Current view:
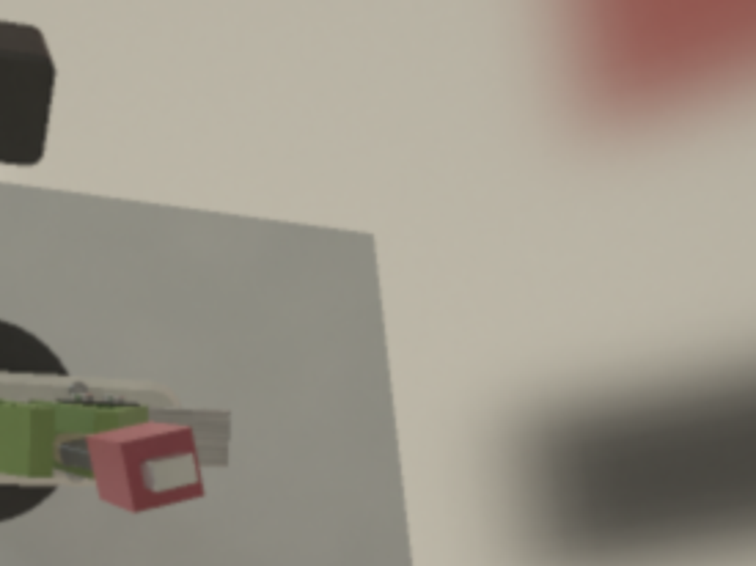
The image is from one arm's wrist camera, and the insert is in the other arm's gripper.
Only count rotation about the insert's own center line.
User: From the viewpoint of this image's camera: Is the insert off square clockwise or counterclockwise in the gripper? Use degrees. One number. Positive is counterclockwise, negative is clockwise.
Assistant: 15
